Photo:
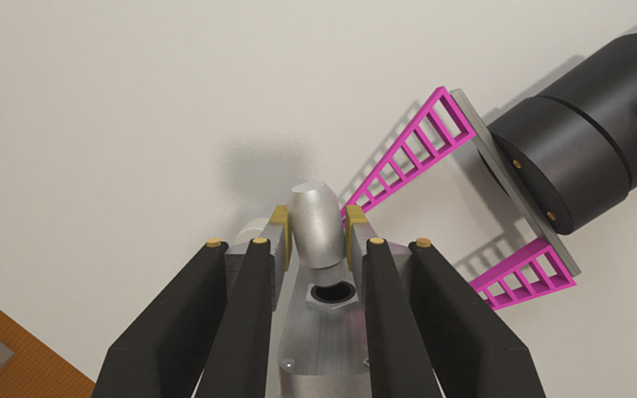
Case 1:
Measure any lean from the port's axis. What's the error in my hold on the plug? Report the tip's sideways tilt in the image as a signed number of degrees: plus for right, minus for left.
8.2°

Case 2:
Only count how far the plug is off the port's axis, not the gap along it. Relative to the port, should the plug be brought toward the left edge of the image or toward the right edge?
It should be brought toward the right edge.

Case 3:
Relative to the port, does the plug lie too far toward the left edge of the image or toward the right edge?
It lies too far toward the left edge.

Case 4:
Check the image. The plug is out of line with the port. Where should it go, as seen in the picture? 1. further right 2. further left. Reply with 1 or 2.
1

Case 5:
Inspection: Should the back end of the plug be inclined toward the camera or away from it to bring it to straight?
The back end should be inclined 3.2° away from the camera.

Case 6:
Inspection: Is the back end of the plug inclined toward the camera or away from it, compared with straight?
The back end is inclined 3.2° toward the camera.

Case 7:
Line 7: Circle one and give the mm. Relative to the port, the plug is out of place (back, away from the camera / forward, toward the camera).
Forward, toward the camera, 2 mm
